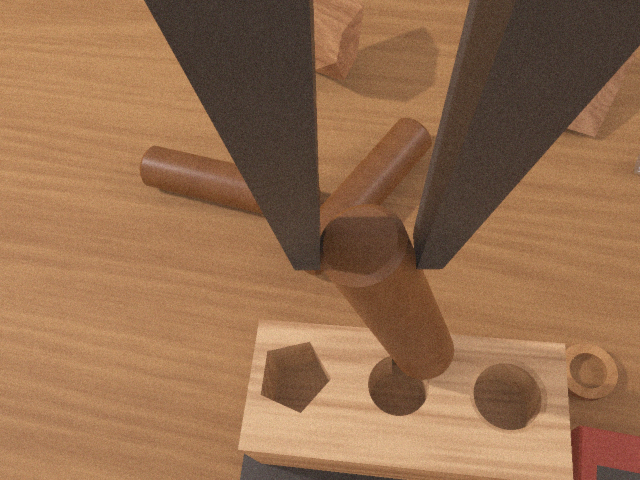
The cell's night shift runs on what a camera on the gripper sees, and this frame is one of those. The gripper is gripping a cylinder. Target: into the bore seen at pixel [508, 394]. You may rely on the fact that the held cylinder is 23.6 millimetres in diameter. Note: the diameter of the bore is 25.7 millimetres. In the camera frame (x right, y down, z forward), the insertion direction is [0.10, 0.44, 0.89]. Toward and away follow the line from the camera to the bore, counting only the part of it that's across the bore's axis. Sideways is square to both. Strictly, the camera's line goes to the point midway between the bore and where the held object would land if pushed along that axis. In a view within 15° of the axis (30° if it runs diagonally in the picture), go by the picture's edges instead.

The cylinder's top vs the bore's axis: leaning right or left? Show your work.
Leading end at x=424, y=351
50 mm back along its center line: x=399, y=308
If it were straight, that would be at x=432, y=308
The difference has a component of 29.9 px left
At about 3.14 px/mm, that's 29.9 / 3.14 = 9.5 mm
Its top leans asin(9.5 / 50) = 11° that way, so its leading end points right
=> Left
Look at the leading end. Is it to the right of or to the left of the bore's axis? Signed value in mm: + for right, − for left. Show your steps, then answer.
Leading end at x=424, y=351, bore at x=508, y=394
Gap along the axis ≈ 5.7 mm
Pushed straight in, it lands at x=423, y=355
Its miss has a component of 93.4 px left
Scale that way ≈ 2.66 px/mm
Offset = 93.4 / 2.66 = 35.1 mm
=> -35.1
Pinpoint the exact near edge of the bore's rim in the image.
x=495, y=425
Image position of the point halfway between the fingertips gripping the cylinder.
x=367, y=252
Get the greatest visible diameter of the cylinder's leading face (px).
50 px
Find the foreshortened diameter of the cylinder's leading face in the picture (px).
48 px
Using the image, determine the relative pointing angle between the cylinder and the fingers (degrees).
17 degrees
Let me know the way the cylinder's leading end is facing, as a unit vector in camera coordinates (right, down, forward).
[0.31, 0.43, 0.85]
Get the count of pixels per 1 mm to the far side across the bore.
2.5
